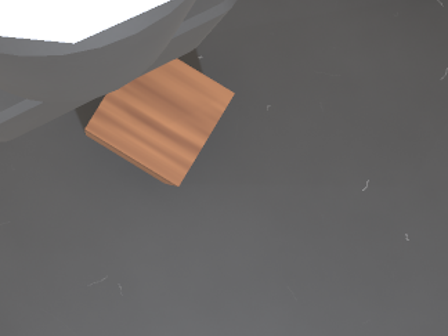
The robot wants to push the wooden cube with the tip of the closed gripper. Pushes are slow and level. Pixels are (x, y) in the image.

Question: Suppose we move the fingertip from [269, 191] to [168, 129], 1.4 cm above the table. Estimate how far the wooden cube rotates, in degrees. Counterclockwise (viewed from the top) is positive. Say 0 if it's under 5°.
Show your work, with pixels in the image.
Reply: In the image, it goes mostly left.
The center of mass is at [153, 116].
The push's line passes through the center of mass.
Pushing left, through the center of mass, slides it with almost no turn.
Answer: 0
